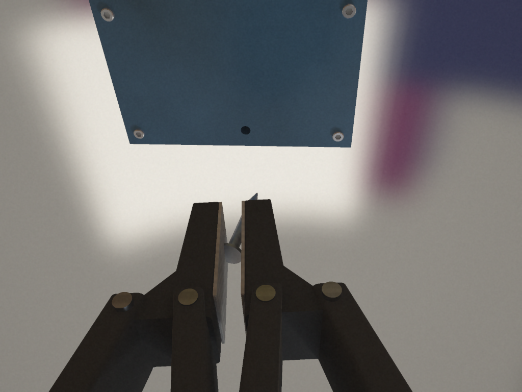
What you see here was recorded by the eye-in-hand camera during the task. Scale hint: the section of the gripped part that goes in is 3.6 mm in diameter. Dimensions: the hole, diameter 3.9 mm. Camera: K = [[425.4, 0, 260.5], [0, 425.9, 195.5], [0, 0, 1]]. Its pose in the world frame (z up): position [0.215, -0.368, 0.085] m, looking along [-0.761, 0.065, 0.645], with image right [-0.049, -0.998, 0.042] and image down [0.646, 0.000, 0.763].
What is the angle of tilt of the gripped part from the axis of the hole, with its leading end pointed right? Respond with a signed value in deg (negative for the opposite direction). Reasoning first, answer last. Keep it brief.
Leading end at [257, 193]
20 mm back along its center line: [239, 233]
If it were straight, that would be at [250, 234]
The difference has a component of 11.4 px left
At about 3.2 px/mm, that's 11.4 / 3.2 = 3.6 mm
Its back end leans asin(3.6 / 20) = 10° that way, so its leading end points right
=> 10

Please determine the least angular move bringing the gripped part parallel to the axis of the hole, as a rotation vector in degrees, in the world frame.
[0, 0, -10]

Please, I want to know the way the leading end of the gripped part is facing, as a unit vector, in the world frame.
[-0.97, -0.22, 0.00]

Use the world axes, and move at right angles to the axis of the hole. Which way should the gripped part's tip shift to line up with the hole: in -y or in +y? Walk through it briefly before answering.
Move right ≈ -8.5 mm, along [0.04, -0.98, 0.21]
Move away from the camera ≈ -4.7 mm, along [-0.01, 0.21, 0.98]
y: -8.5 × -0.98 + -4.7 × 0.21 = 7.3 mm
=> +y

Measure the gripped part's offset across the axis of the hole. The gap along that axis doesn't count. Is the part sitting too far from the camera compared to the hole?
Yes

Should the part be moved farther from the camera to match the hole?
No

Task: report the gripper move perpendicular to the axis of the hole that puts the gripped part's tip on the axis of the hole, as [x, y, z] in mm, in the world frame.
[-0.3, 7.3, -6.4]

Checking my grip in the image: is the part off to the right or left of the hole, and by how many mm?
Right, 8.5 mm

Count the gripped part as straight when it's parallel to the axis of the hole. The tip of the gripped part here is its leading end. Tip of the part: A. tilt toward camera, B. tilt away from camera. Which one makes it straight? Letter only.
B

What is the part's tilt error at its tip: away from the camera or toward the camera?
The tip is off by 2° toward the camera.
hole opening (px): [245, 130]
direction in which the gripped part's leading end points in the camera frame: [0.27, -0.63, 0.73]
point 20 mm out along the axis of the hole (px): [238, 159]
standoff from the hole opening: 30.7 mm
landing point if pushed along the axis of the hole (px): [264, 144]
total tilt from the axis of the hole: 10°
